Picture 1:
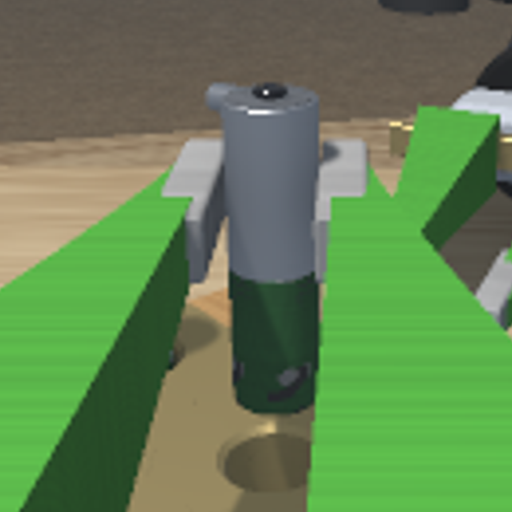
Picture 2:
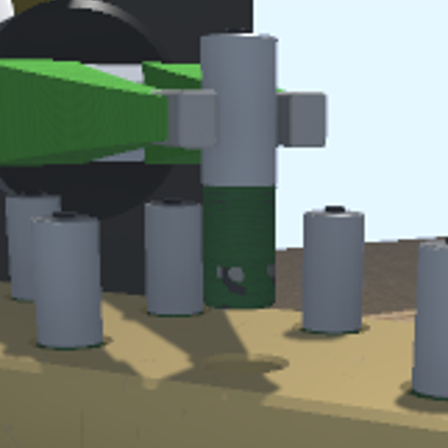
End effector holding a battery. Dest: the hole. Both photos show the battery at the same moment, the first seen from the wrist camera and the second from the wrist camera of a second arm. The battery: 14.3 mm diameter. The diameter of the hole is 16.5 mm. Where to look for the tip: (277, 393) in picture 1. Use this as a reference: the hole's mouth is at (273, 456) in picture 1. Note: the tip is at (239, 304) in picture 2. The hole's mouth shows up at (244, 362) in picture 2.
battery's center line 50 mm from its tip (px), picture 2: (239, 36)
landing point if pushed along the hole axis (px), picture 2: (239, 363)
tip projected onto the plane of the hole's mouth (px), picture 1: (279, 455)
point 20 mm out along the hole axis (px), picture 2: (244, 264)
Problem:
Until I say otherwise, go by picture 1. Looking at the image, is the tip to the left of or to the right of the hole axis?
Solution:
right
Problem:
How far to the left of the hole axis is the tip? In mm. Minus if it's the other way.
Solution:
-1
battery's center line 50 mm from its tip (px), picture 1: (269, 95)
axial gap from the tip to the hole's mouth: 12 mm
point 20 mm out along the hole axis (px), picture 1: (270, 350)
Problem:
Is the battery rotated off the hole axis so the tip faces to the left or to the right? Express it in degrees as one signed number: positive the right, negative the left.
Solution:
0
